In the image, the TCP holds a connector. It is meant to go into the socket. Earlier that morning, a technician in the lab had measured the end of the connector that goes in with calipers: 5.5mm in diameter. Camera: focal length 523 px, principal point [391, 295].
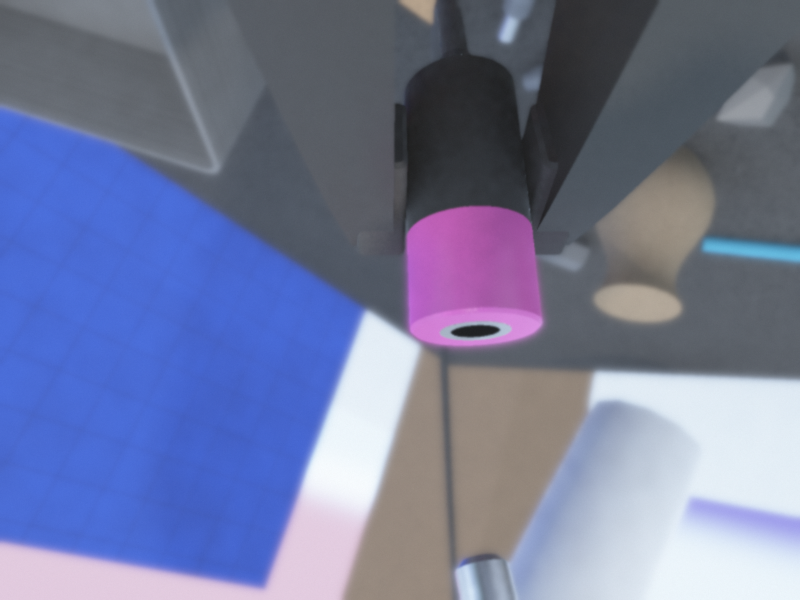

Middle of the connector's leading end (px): [479, 558]
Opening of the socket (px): [475, 331]
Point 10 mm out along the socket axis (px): [481, 420]
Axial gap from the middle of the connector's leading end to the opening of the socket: 23.5 mm
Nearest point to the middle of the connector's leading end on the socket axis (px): [491, 558]
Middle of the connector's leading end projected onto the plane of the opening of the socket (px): [464, 331]
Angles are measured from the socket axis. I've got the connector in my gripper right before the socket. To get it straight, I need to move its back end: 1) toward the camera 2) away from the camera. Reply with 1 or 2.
2
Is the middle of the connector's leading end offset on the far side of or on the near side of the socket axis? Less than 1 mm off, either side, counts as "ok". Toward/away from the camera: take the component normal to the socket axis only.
ok
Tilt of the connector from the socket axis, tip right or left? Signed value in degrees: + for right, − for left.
-10
